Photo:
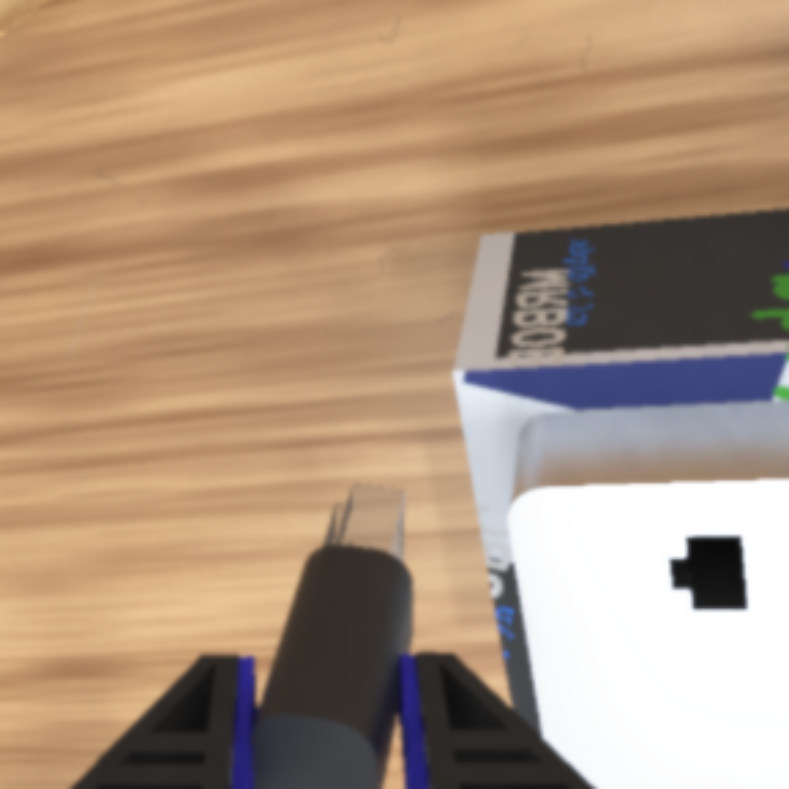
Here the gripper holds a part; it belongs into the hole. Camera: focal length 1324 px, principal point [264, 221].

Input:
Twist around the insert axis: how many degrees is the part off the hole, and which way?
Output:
10°, clockwise
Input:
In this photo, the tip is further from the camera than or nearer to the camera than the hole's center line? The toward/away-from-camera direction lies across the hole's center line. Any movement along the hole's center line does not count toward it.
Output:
nearer
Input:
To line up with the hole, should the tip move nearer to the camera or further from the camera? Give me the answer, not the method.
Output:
further
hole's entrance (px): [717, 573]
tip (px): [378, 522]
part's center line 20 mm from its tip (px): [351, 630]
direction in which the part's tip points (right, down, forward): [0.23, -0.41, 0.88]
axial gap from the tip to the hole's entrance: 3.4 mm
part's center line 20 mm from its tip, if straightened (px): [351, 630]
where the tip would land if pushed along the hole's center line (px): [382, 506]
